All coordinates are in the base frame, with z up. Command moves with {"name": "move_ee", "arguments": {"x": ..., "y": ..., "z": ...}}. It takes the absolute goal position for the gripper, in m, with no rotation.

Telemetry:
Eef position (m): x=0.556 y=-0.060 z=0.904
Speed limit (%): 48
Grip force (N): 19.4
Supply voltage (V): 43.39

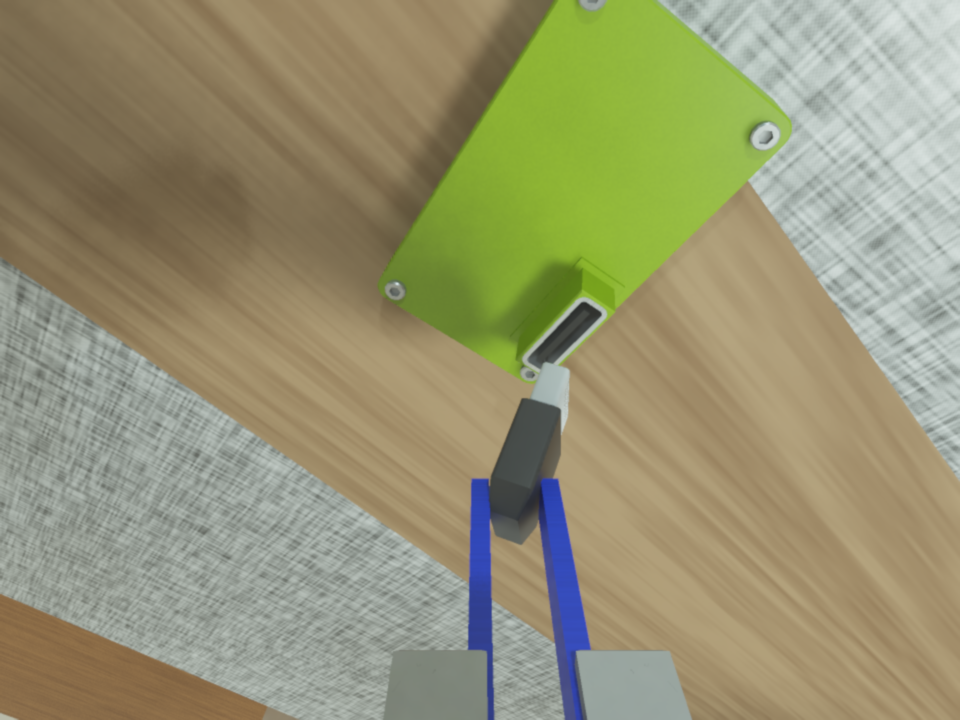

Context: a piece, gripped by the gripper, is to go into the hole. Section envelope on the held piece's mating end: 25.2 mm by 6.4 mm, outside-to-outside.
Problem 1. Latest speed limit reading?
48%
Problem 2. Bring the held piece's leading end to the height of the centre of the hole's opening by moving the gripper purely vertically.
{"name": "move_ee", "arguments": {"x": 0.556, "y": -0.060, "z": 0.886}}
